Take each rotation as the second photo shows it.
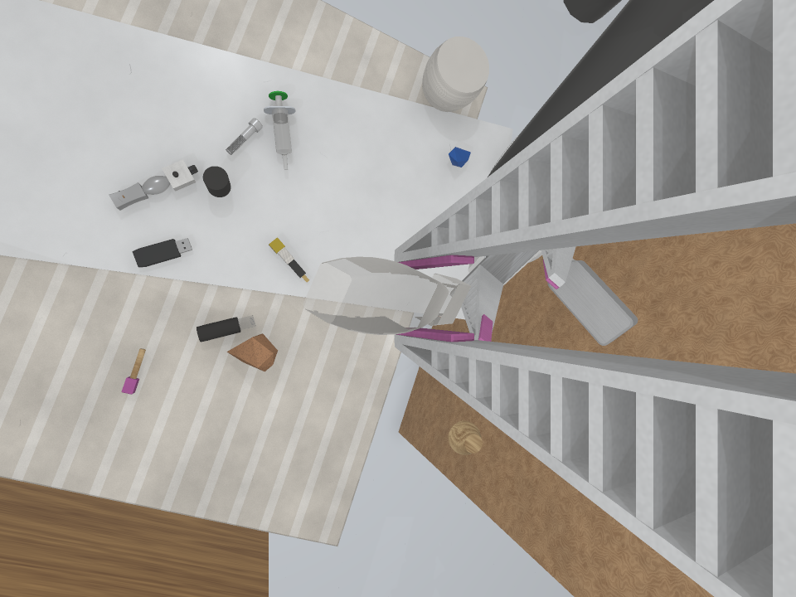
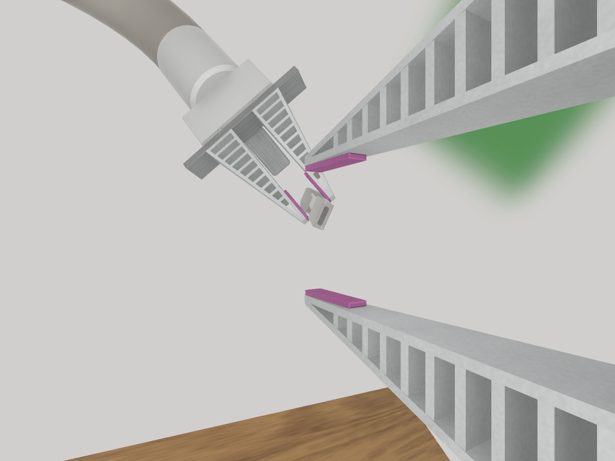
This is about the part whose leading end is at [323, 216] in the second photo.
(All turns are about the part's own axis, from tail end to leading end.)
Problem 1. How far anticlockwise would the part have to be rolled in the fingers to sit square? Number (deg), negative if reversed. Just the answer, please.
-27
